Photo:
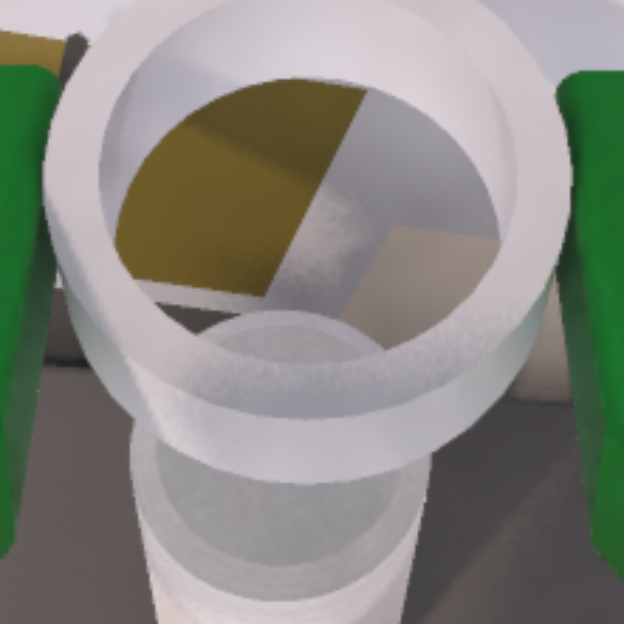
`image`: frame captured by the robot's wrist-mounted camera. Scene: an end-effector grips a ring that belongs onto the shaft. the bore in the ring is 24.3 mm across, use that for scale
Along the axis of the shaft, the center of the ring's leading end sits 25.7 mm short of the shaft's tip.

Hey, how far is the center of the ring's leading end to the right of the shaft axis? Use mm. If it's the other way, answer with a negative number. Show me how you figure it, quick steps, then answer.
Leading end at [308, 247], shaft at [281, 441]
Gap along the axis ≈ 25.7 mm
Pushed straight on, it lands at [303, 390]
Its miss has a component of 20.8 px to the right
Scale that way ≈ 13.75 px/mm
Offset = 20.8 / 13.75 = 1.5 mm
Final answer: 1.5
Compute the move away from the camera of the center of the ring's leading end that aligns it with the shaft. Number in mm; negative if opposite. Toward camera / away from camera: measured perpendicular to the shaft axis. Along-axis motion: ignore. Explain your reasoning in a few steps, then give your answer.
Leading end at [308, 247], shaft at [281, 441]
Gap along the axis ≈ 25.7 mm
Pushed straight on, it lands at [303, 390]
Its miss has a component of 52.0 px further from the camera
Scale that way ≈ 13.22 px/mm
Offset = 52.0 / 13.22 = 3.9 mm
Final answer: -3.9
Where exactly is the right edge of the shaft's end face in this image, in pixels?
[404, 443]
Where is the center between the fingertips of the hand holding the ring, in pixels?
[309, 143]
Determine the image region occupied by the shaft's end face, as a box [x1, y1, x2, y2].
[156, 325, 404, 565]
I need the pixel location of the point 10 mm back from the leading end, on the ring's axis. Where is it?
[308, 177]
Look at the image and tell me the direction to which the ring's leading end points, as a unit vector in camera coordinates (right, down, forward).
[-0.03, 0.51, 0.86]
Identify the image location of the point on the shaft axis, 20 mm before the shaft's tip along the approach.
[282, 339]
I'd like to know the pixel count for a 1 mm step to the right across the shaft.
13.8
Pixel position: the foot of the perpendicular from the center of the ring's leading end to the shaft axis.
[282, 305]
